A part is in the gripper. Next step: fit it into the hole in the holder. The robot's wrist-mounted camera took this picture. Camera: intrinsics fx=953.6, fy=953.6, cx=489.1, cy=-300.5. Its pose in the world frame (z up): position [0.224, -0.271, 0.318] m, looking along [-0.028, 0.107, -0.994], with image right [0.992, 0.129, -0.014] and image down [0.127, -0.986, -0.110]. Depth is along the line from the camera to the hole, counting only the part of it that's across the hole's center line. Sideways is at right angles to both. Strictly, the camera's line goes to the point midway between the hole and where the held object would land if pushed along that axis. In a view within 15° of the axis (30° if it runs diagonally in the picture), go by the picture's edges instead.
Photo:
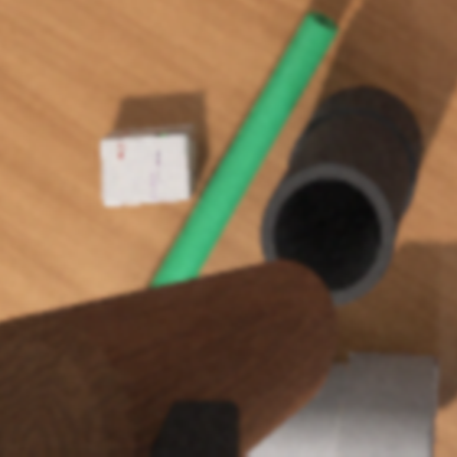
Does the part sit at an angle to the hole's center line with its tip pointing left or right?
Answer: right
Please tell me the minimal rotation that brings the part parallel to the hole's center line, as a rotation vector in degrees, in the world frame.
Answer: [21, 5, 0]
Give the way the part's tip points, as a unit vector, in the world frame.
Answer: [0.08, -0.36, -0.93]
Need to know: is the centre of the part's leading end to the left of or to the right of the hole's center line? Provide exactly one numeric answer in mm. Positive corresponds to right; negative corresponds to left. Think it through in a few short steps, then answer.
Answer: Tip at [274, 336], hole at [327, 234]
Gap along the axis ≈ 48.9 mm
Pushed straight in, it lands at [319, 230]
Its miss has a component of 8.6 px left
Scale that way ≈ 3.92 px/mm
Offset = 8.6 / 3.92 = 2.2 mm
So: -2.2
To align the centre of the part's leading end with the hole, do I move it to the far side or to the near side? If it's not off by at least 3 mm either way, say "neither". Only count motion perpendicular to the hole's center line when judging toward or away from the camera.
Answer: neither
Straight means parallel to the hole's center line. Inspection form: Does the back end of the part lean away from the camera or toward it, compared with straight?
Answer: The back end leans 19° toward the camera.
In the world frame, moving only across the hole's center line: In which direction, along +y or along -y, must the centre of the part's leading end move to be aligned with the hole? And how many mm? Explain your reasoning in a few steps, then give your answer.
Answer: Move right ≈ 2.2 mm, along [0.96, -0.27, 0.00]
Move to the far side ≈ 0.2 mm, along [-0.27, -0.96, 0.00]
y: 2.2 × -0.27 + 0.2 × -0.96 = -0.8 mm
So: 0.8 mm -y
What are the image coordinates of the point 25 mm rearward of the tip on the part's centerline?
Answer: [239, 353]
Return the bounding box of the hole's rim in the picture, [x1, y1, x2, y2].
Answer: [273, 177, 381, 292]
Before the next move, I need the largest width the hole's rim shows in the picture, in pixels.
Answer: 116
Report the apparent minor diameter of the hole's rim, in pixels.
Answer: 109
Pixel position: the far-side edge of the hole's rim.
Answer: [304, 288]
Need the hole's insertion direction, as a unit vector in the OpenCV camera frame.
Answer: [0.01, 0.11, 0.99]
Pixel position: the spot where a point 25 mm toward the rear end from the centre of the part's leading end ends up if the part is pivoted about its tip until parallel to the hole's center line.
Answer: [240, 413]
